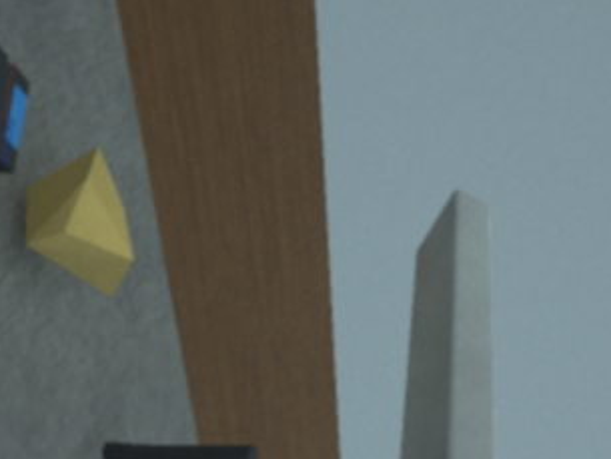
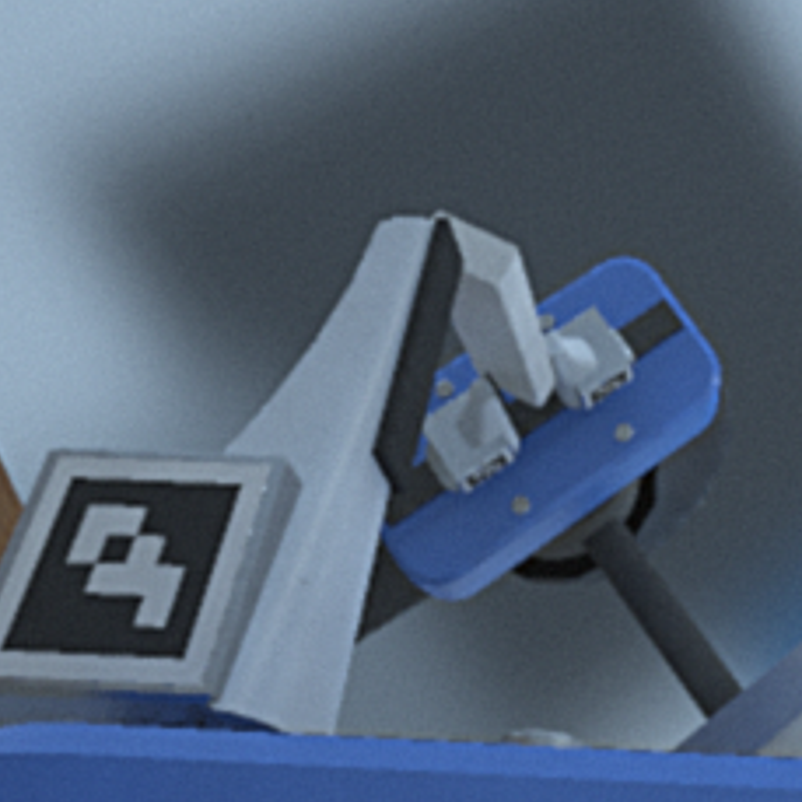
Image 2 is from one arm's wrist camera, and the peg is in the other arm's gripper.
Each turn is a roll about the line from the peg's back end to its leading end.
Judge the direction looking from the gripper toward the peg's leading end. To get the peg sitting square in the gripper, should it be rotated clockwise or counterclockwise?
Counterclockwise
